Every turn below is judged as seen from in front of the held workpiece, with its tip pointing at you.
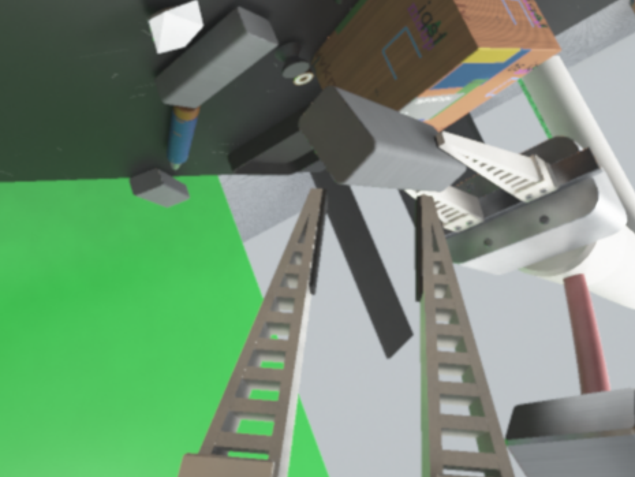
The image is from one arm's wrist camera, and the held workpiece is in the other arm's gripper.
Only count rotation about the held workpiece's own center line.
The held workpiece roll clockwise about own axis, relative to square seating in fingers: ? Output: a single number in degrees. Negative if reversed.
-16
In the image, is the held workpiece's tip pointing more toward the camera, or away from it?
toward
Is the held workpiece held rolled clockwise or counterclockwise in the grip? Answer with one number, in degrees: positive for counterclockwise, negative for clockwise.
+16
